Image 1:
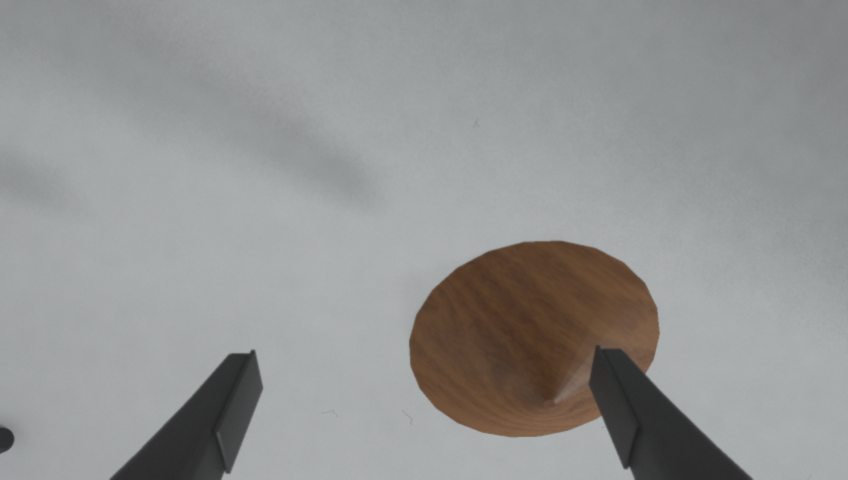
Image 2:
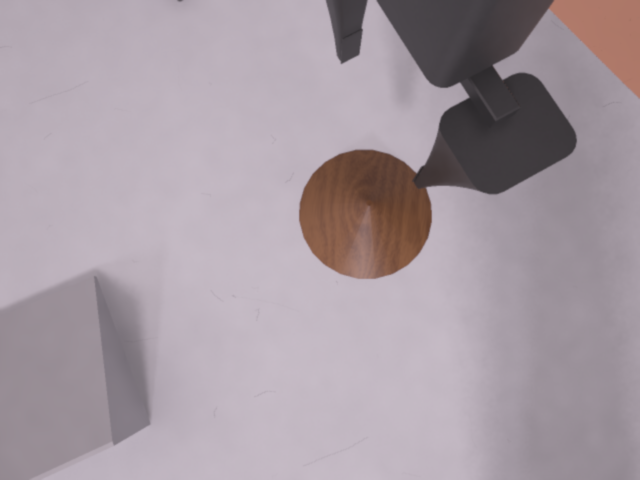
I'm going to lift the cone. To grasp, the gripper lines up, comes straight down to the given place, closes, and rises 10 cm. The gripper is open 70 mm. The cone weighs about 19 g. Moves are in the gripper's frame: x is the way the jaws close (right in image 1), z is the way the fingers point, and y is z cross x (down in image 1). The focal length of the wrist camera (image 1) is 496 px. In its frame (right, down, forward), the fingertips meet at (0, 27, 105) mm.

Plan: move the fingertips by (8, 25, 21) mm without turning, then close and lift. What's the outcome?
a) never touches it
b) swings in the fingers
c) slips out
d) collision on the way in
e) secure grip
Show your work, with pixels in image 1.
Open fingertips: (325, 384) and (583, 381)
Their height above the table: 14 mm
Way in: a finger hits the cone at (584, 389).
Answer: d

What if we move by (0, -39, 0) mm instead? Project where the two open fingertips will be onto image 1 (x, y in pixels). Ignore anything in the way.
(223, 200) and (623, 195)
